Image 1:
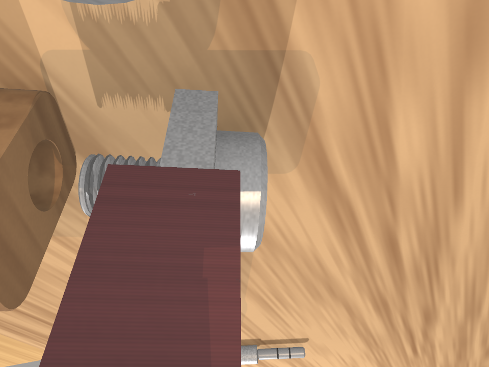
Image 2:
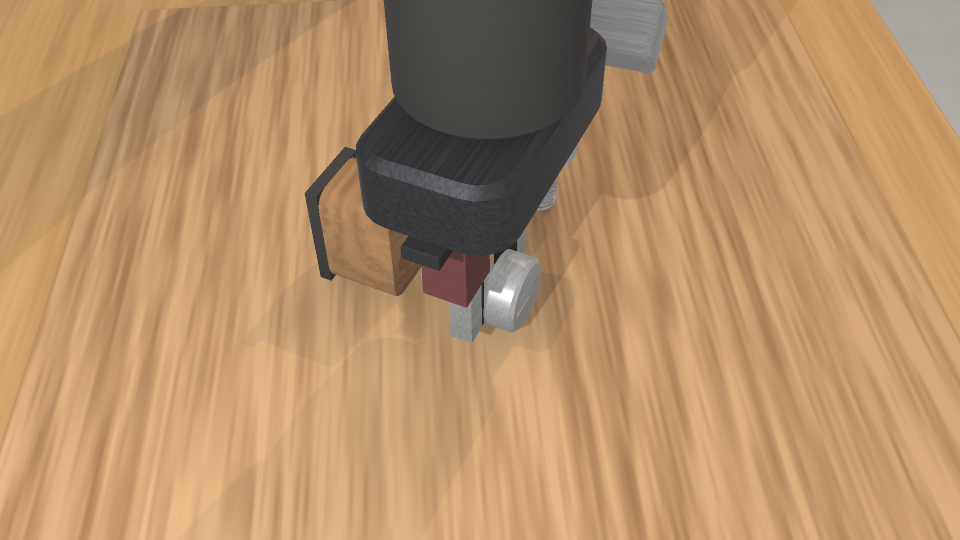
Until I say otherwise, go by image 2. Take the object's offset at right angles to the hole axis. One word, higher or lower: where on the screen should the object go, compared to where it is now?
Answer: higher
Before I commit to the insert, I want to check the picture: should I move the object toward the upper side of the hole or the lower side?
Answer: Move it toward the upper side in the picture.
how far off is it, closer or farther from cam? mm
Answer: closer, 1.8 mm
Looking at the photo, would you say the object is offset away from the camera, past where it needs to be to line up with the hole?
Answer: No
